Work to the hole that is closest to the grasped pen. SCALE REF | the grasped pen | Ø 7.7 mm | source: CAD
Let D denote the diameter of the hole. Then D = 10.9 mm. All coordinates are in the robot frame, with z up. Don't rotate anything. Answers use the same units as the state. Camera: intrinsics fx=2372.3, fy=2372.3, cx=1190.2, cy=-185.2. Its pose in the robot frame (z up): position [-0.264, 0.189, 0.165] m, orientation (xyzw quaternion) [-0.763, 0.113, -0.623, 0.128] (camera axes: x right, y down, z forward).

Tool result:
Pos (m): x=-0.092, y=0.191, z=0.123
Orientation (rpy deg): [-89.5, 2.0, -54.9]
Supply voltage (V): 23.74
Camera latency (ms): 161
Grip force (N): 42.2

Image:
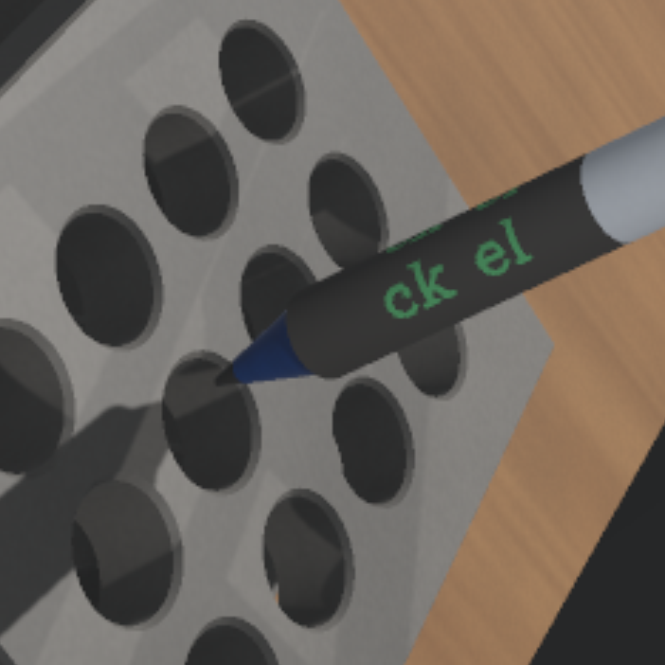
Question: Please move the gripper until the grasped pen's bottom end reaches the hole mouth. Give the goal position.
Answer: x=-0.092, y=0.188, z=0.121
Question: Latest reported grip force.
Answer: 42.2 N
